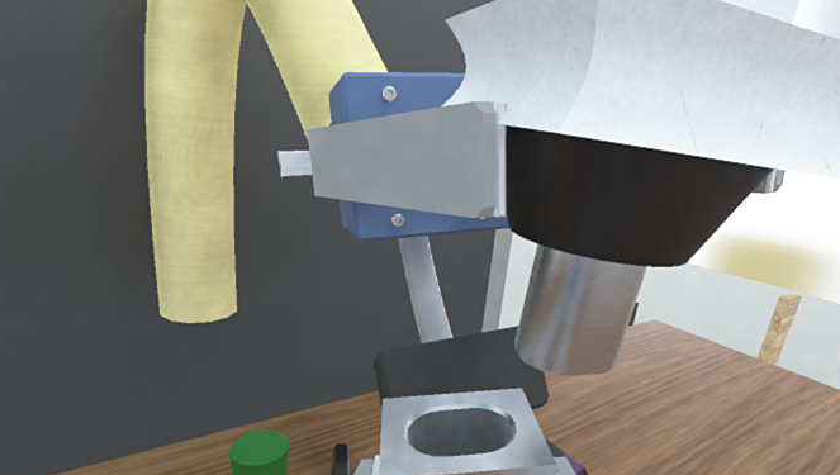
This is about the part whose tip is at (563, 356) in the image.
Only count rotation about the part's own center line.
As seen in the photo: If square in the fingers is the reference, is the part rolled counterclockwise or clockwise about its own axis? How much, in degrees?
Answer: 0 degrees
